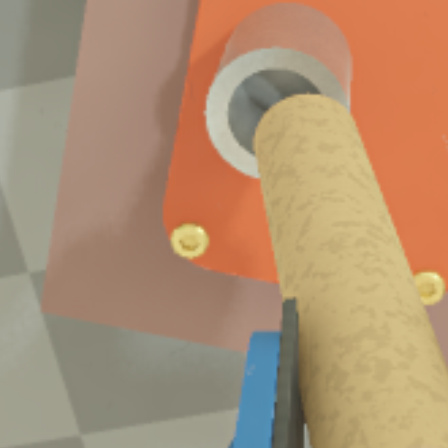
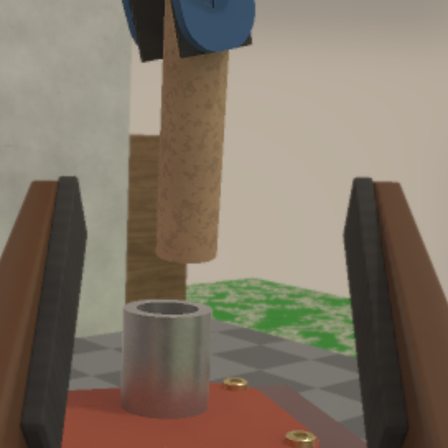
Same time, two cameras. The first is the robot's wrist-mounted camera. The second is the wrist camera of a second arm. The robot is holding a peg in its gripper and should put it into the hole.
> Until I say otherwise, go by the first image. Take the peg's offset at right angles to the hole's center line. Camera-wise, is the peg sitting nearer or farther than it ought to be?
nearer
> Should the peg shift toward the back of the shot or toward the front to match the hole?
Toward the back
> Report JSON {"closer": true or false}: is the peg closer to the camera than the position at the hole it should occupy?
{"closer": true}
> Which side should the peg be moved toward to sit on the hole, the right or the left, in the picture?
left
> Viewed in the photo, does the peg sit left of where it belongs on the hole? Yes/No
No
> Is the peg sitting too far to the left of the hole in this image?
No
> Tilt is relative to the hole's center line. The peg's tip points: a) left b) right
a
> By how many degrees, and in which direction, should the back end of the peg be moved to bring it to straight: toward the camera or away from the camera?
3°, toward the camera
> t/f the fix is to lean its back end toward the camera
true
